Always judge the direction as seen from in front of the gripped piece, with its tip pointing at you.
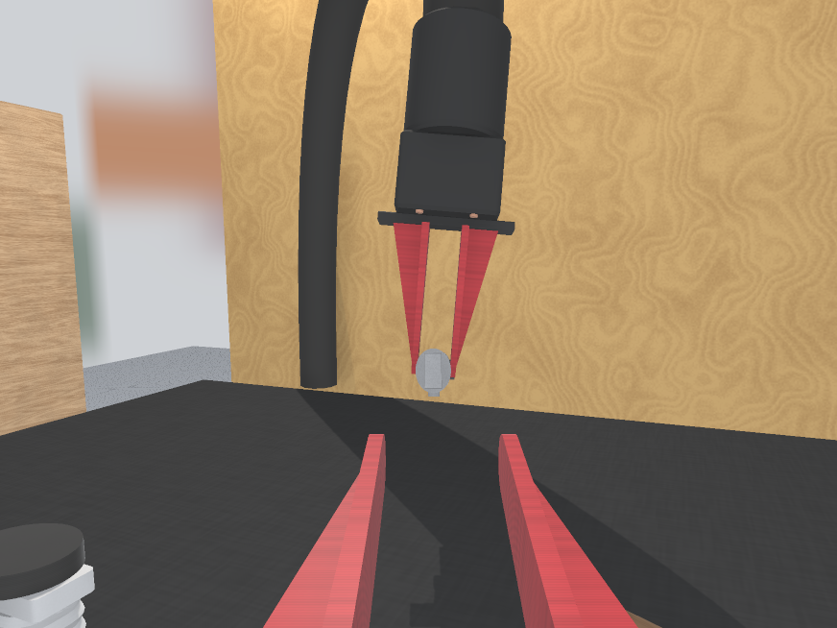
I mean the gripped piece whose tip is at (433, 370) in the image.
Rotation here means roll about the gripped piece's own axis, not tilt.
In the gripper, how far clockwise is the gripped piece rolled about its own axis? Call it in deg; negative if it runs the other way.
-5
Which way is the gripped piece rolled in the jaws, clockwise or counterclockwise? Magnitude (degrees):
5° counterclockwise
